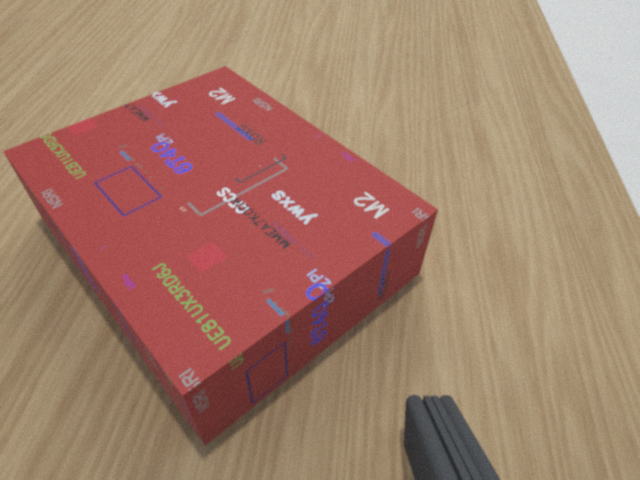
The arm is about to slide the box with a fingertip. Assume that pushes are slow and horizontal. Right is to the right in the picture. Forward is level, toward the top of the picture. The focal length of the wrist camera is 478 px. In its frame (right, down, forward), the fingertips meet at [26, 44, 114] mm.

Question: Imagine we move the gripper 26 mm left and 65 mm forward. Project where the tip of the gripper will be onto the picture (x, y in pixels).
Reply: [320, 223]

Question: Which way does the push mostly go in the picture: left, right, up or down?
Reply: up

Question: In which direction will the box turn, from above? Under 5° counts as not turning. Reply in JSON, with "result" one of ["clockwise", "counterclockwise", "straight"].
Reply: {"result": "counterclockwise"}

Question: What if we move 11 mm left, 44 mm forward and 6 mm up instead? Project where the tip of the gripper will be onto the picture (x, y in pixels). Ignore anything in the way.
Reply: [373, 263]

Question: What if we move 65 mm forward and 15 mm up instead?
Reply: [405, 189]

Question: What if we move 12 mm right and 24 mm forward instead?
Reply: [458, 336]

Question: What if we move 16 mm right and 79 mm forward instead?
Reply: [440, 197]

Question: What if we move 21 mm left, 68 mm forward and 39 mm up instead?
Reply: [340, 117]

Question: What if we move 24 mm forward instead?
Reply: [415, 336]

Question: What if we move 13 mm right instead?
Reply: [484, 423]

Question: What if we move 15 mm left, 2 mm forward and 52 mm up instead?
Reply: [398, 282]
